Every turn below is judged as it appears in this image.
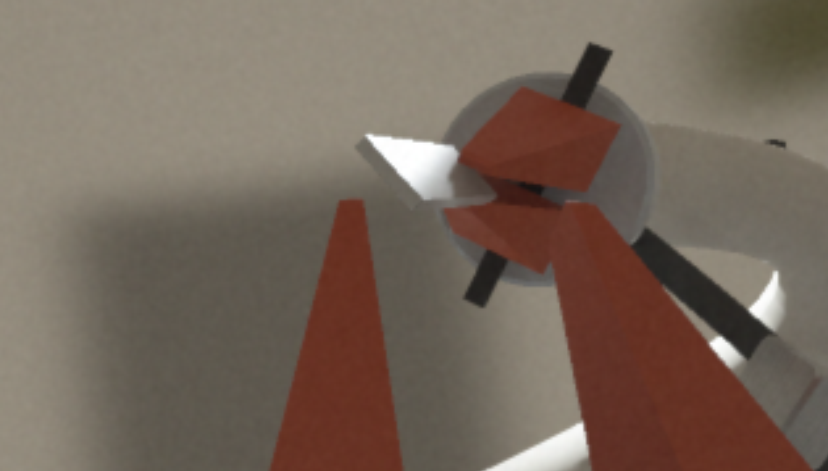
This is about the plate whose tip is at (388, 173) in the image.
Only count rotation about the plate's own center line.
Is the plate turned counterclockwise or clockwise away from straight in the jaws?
Clockwise
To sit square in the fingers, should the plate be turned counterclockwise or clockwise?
Counterclockwise
